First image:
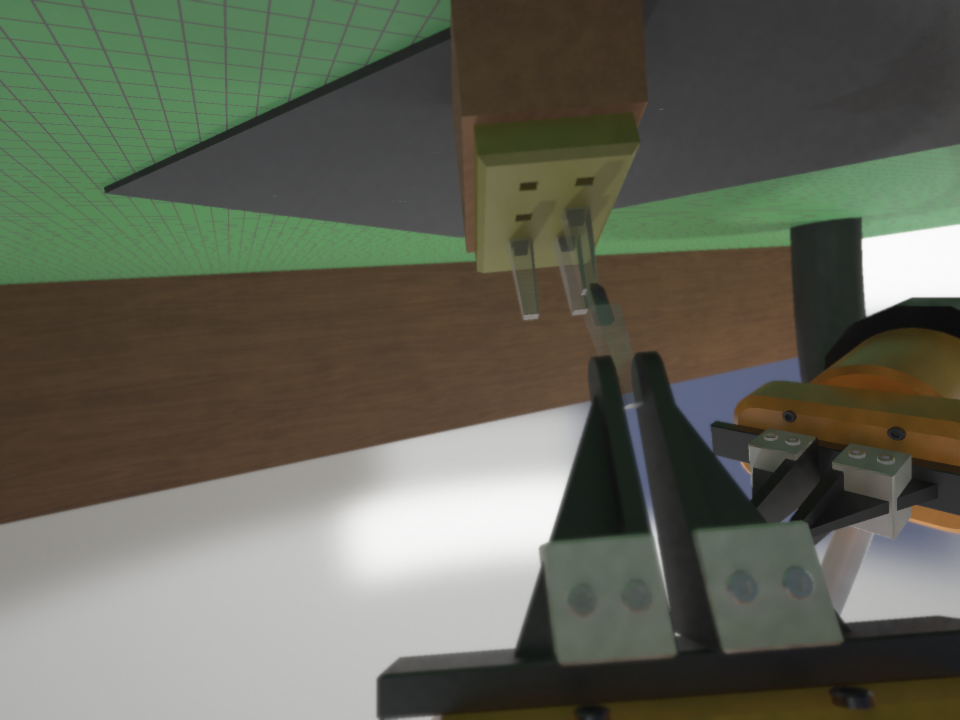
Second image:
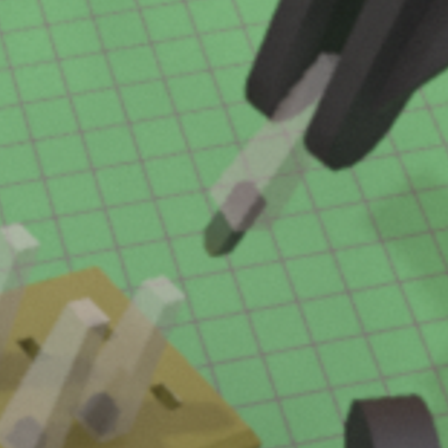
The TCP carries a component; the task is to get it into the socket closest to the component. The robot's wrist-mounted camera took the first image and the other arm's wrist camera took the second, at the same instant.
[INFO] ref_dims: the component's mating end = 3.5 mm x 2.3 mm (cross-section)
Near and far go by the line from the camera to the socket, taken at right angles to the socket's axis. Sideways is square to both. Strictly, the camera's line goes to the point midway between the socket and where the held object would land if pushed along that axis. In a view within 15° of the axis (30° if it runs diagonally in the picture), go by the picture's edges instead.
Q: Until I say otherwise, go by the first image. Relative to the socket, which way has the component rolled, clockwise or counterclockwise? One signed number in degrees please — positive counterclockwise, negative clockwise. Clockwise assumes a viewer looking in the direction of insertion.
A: -13

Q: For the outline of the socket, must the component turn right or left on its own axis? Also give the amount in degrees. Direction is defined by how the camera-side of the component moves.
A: Left, 13 deg

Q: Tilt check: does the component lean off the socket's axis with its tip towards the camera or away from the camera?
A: Away

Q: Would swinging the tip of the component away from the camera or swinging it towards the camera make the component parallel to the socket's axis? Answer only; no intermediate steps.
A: Towards

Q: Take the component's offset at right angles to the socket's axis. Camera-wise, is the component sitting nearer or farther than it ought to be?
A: farther

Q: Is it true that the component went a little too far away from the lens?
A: Yes

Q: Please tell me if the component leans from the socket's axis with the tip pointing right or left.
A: Left

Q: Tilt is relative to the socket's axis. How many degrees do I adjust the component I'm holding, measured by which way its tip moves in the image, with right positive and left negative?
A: 6°

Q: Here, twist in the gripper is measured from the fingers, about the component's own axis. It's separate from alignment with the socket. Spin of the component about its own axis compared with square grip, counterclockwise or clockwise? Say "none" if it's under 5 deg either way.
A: Clockwise
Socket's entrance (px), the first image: (584, 181)
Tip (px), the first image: (592, 284)
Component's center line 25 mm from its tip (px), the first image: (628, 390)
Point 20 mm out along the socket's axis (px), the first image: (601, 259)
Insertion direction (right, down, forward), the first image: [-0.11, -0.94, 0.31]
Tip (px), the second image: (210, 252)
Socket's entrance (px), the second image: (165, 396)
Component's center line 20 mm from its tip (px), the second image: (301, 124)
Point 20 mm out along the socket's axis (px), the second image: (229, 278)
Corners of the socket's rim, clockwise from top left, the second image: (148, 388), (163, 382), (183, 404), (168, 410)
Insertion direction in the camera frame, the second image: [-0.31, 0.69, 0.65]
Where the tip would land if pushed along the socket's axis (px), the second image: (135, 395)
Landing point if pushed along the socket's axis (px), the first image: (574, 193)
